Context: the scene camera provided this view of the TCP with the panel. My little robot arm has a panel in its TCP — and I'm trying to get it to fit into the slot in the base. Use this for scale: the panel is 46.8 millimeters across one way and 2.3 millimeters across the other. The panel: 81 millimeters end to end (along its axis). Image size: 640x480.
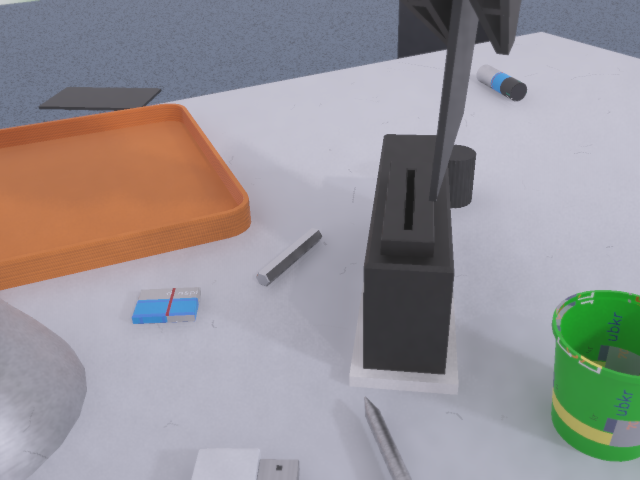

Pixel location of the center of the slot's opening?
(409, 196)

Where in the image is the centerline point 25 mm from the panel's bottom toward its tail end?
(455, 93)

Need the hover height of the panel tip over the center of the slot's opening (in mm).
18.8 mm

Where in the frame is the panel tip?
(447, 154)

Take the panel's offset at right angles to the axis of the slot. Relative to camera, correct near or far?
Far

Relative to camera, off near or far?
Near

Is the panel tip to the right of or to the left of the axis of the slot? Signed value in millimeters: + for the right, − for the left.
12.0

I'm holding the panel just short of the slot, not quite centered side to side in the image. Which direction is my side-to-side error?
Rightward.

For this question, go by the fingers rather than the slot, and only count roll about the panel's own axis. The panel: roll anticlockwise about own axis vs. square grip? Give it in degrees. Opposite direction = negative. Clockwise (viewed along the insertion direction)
15.5

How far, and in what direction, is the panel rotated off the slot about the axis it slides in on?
11.5 degrees clockwise

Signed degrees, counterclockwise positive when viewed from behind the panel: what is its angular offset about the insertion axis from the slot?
-11.5

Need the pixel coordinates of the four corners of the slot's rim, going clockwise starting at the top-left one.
(407, 168), (415, 168), (412, 229), (403, 229)

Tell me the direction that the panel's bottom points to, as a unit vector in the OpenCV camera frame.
[0.04, 0.66, 0.75]

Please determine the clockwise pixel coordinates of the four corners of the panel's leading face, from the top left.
(457, 112), (463, 113), (435, 202), (428, 201)

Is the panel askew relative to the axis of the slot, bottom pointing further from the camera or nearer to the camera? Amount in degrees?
further, 17.5°

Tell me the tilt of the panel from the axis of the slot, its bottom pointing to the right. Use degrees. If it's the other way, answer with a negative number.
-2.2

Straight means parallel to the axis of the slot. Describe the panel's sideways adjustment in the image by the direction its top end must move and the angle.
Left, 2.2°
